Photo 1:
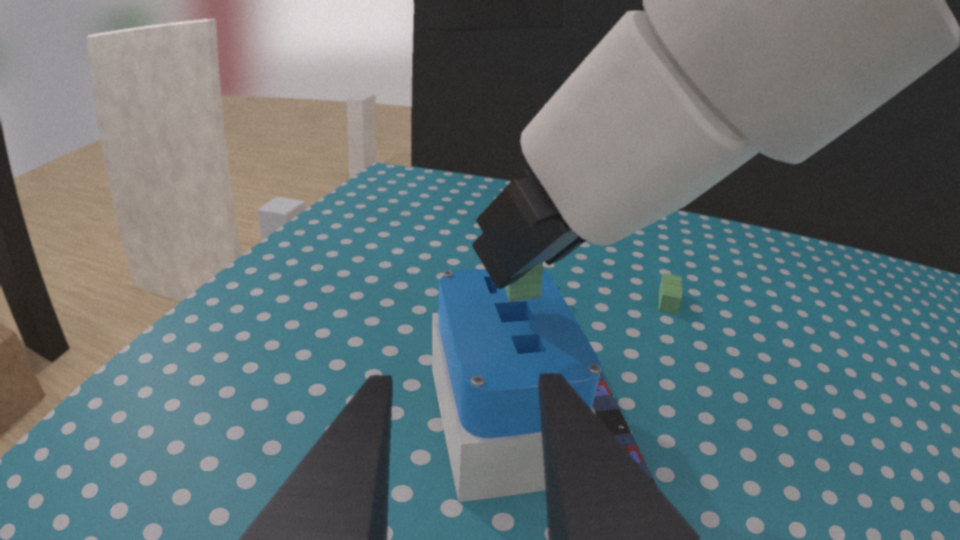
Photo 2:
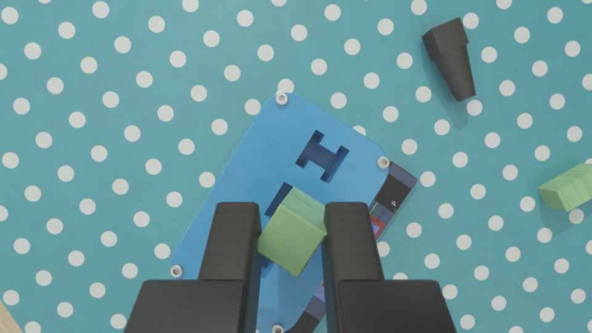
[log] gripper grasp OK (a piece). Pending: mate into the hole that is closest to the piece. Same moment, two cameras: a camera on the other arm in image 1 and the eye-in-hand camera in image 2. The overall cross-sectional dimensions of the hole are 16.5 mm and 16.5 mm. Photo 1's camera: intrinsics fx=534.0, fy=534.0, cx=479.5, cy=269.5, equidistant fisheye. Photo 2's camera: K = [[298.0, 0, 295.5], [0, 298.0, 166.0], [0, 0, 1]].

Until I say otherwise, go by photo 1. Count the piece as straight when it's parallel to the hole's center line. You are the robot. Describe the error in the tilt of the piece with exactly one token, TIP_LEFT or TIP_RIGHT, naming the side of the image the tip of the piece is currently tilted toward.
TIP_RIGHT
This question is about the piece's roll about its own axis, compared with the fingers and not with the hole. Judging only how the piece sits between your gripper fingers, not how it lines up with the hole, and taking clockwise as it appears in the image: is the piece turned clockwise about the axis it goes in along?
Yes
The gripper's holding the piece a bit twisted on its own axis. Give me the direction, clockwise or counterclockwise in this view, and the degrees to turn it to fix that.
Counterclockwise, 32°
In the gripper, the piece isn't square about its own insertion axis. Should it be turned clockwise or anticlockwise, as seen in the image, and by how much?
anticlockwise, 32°
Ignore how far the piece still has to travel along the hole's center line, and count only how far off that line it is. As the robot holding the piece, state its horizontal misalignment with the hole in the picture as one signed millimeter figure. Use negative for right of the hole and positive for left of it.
-2 mm
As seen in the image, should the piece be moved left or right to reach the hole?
Left
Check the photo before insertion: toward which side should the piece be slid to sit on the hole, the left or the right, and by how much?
The left, 2 mm
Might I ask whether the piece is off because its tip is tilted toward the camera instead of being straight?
No
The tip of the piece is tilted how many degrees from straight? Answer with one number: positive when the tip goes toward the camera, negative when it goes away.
-7°
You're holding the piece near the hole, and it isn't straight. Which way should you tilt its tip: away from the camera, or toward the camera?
toward
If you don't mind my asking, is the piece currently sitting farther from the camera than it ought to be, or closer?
farther
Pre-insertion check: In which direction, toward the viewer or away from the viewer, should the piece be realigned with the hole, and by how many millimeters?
Toward the viewer, 3 mm
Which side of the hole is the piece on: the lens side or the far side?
the far side
